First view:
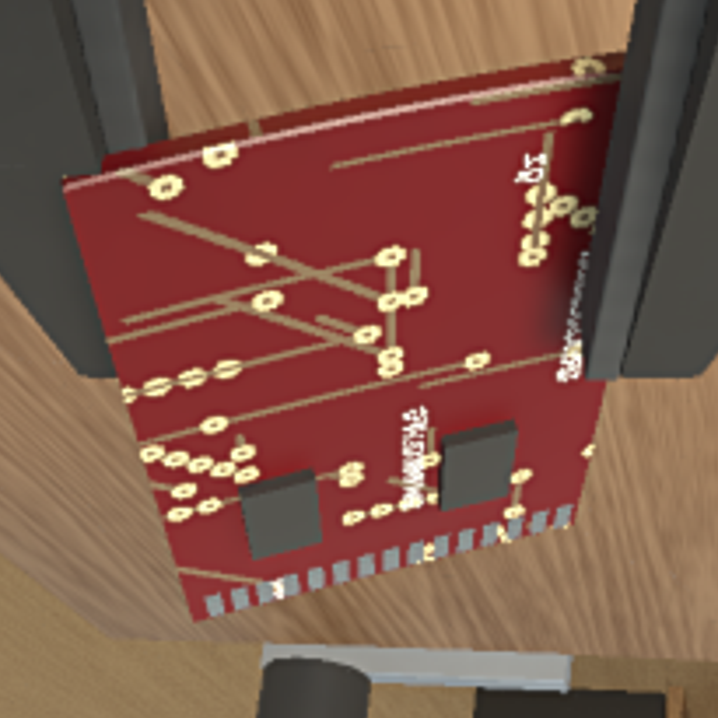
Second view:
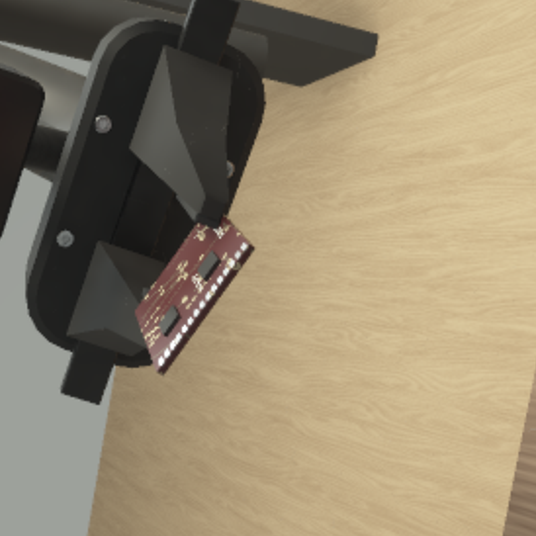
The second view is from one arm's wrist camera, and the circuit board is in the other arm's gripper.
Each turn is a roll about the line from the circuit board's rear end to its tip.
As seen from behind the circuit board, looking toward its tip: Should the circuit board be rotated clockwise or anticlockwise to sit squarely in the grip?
Clockwise

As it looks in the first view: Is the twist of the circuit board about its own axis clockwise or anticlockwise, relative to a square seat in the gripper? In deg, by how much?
16 degrees anticlockwise

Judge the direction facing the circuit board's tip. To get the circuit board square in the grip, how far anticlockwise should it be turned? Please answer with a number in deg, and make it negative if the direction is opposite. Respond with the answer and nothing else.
16

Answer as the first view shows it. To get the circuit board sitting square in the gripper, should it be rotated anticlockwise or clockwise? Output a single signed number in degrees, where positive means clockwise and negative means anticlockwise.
16

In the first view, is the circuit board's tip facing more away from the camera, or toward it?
Away
